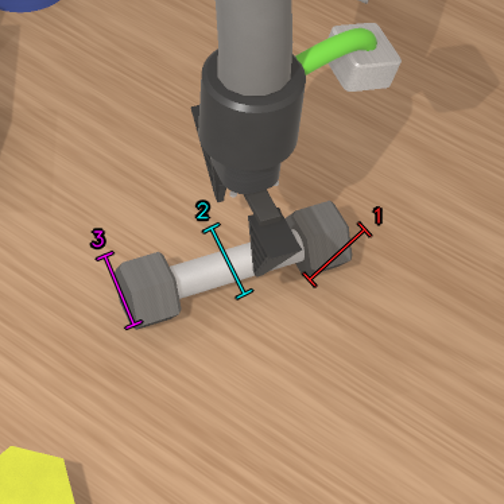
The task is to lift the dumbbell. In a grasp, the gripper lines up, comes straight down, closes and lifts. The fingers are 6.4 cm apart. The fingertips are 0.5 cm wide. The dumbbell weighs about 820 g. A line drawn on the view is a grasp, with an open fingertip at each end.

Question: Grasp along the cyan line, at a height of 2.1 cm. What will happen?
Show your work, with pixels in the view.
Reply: Open fingertips: (211, 228) and (244, 294)
Way in: clear.
The fingers overlap it by 1.4 cm from their tips.
Width at the pads: 2.3 cm
Once gripped, the pads press on it head-on.
Weight: about 820 g
Center of mass: (233, 264), 0.2 cm horizontally from the middle of where it's gripped
The pads can hold that.
Answer: It's held firmly, and lifts cleanly.
